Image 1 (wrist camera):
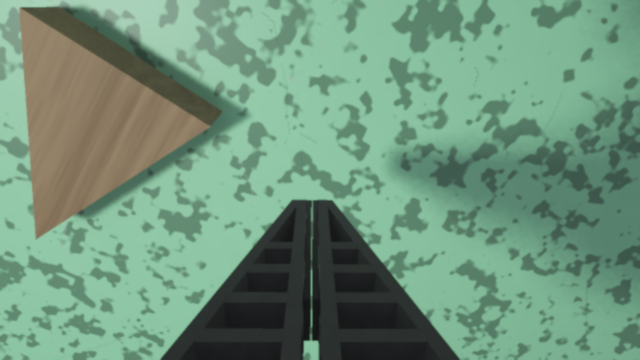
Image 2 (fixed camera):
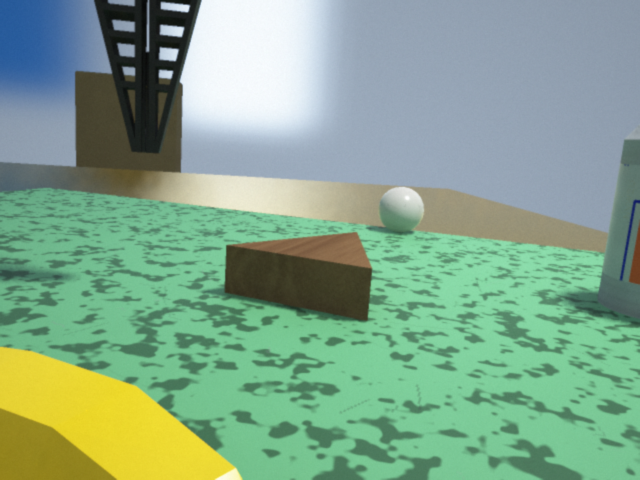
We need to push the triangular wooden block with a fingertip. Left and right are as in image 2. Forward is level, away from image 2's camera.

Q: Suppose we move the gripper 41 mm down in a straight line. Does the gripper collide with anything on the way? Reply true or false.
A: false
